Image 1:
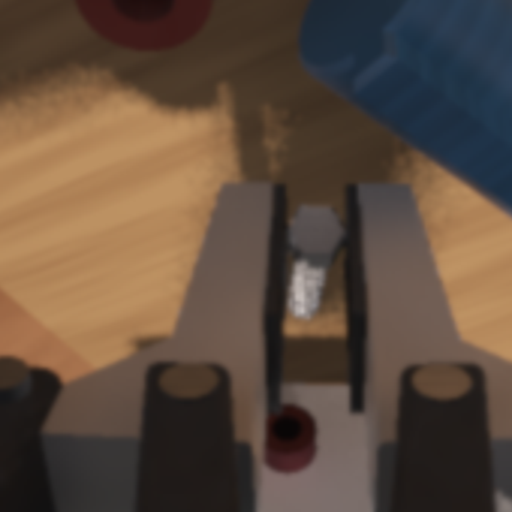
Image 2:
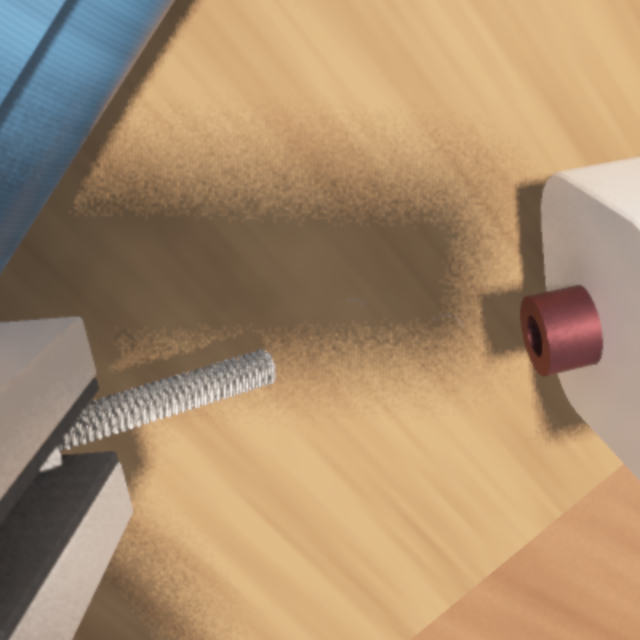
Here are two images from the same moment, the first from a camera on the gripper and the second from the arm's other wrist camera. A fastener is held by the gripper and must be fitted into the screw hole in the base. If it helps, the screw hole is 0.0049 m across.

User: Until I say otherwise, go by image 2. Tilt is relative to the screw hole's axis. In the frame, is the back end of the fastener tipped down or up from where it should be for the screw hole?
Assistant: down
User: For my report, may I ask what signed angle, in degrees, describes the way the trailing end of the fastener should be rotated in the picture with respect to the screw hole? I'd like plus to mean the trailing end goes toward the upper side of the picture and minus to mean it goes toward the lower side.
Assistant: +5°
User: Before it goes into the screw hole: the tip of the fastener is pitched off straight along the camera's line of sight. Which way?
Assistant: Away from the lens
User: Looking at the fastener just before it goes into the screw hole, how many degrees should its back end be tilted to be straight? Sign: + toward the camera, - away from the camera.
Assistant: -19°
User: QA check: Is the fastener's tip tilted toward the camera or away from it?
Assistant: The tip is tilted 19° away from the camera.
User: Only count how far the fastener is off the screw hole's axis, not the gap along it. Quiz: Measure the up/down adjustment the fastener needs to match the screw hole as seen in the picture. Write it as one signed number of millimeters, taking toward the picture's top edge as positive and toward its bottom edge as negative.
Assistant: -3.2 mm
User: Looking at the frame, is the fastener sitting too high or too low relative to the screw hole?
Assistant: Too high
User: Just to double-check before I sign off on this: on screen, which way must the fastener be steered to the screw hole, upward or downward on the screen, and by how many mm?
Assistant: Downward, 3.2 mm
